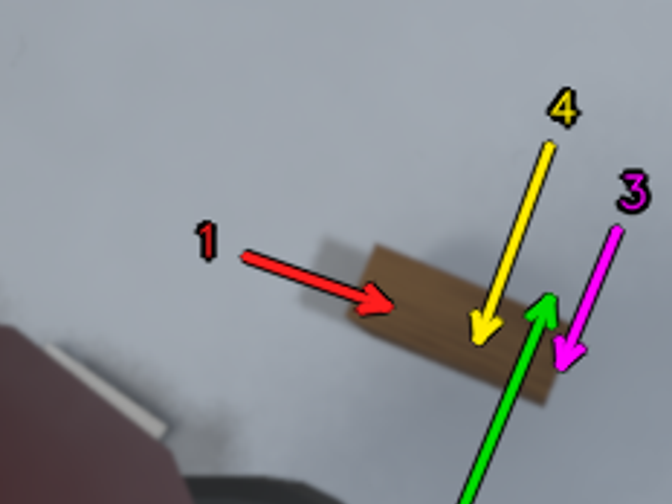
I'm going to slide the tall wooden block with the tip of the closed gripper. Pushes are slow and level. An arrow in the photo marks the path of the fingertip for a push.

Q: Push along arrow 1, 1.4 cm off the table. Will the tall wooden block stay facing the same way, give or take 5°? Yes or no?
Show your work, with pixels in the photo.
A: The push goes from (246, 256) to (386, 306).
In the photo, it goes mostly right.
The center of mass is at (465, 331). Projected to the push's height, it's at (468, 336).
The push's line passes through the center of mass.
Pushing right, through the center of mass, slides it with almost no turn.
Answer: Yes
